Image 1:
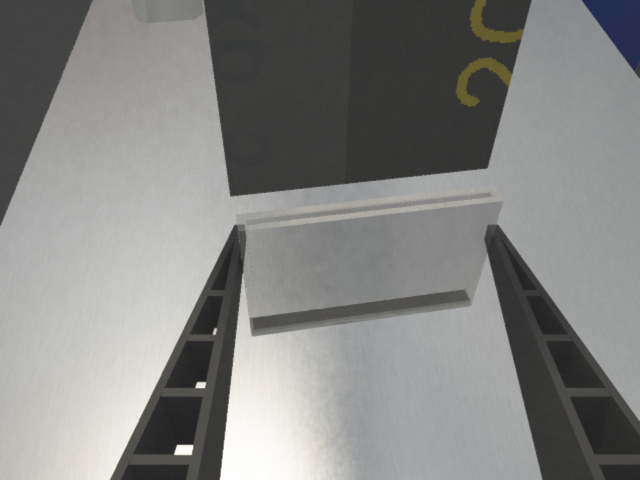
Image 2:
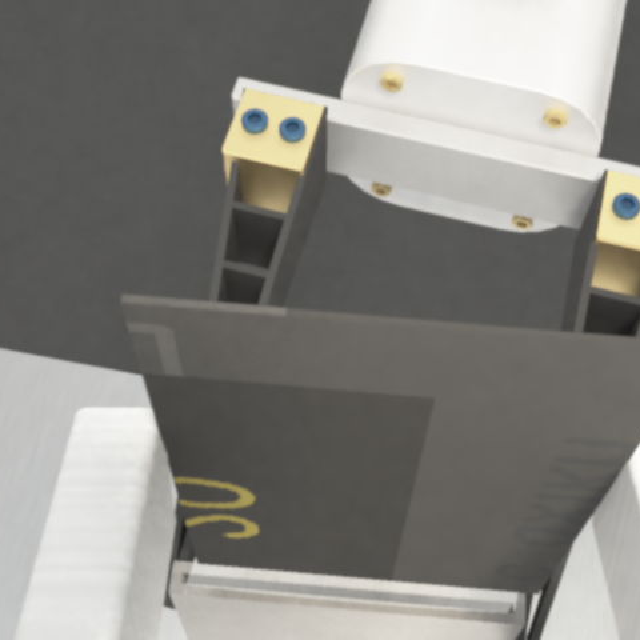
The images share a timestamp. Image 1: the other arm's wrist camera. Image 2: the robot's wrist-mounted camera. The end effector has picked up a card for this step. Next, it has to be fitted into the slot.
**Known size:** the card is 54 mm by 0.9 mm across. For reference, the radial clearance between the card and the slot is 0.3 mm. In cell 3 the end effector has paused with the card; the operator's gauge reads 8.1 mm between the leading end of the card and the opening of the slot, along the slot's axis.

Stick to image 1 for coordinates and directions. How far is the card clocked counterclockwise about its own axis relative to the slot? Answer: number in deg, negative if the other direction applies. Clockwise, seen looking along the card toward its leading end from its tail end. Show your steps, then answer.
Across its leading end, its midline runs from (237, 195) to (480, 168)
Matched to the slot, that would run from (237, 195) to (480, 168)
So it's rolled about 0°
Answer: 0
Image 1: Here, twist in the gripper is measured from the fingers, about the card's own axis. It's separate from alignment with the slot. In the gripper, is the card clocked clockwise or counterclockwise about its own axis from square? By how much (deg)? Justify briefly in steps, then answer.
Across its leading end, its midline runs from (237, 195) to (480, 168)
Square in the fingers, that would run from (238, 201) to (476, 162)
So it's rolled about 5° clockwise
Answer: clockwise, 5°
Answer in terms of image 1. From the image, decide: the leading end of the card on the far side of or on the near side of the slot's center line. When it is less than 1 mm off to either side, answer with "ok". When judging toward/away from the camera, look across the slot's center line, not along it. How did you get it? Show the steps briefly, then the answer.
Image 1: leading end at (362, 181), slot at (372, 207)
Image 2: leading end at (367, 576), slot at (347, 592)
Let g be the gap along the axis, d the offset away from image 1's camera, and s the offset to the right in image 1
s ≈ -2.6 mm
In image 1 it looks 5.1 mm out along the axis: 0.75 g + 0.67 d + 0.01 s = 5.1
In image 2 it looks 2.8 mm out along the axis: 0.26 g - 0.94 d + 0.24 s = 2.8
Solving: g = 8.1 mm, d = -1.4 mm
Answer: near side
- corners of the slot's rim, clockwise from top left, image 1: (249, 218), (486, 192), (489, 196), (250, 223)
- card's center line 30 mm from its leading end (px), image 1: (372, 43)
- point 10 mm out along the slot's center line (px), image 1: (375, 171)
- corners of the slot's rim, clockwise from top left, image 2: (188, 573), (508, 602), (508, 611), (187, 582)
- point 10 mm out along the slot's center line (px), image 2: (349, 575)
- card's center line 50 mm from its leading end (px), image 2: (386, 462)
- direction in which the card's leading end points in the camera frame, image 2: [-0.02, 0.53, 0.84]
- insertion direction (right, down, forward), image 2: [-0.02, 0.54, 0.84]
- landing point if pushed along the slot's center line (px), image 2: (365, 590)
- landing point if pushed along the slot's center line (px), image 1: (359, 210)
